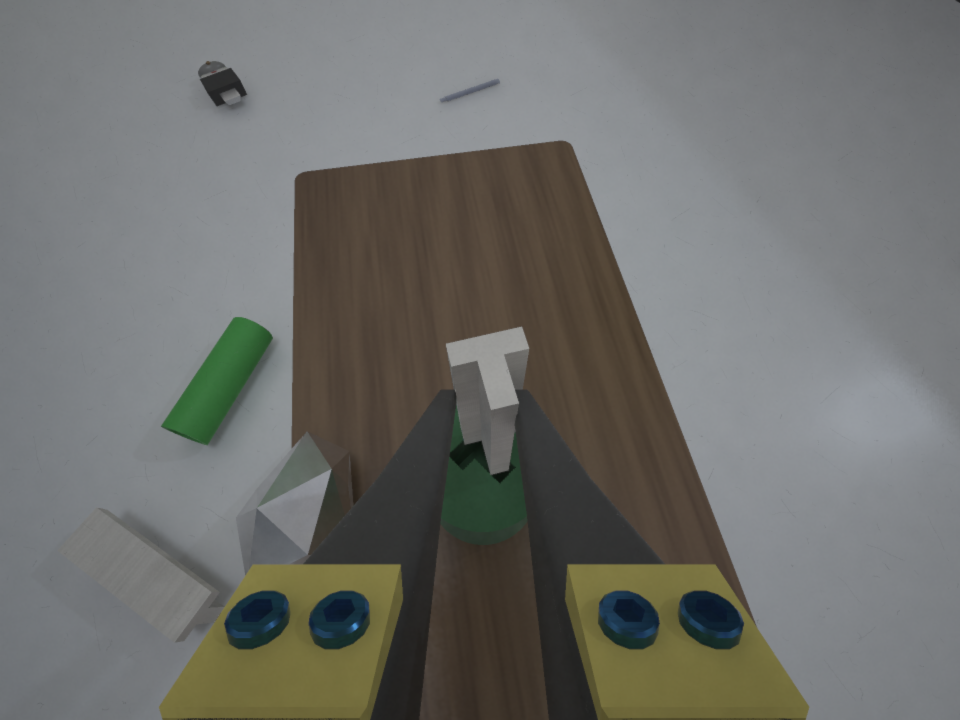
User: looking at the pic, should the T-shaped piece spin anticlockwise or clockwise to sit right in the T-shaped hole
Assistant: anticlockwise

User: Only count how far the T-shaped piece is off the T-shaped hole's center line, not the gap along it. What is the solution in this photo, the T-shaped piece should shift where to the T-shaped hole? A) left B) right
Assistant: A

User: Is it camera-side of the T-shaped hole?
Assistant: No.

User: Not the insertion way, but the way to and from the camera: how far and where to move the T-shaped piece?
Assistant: 1.8 mm closer to the camera
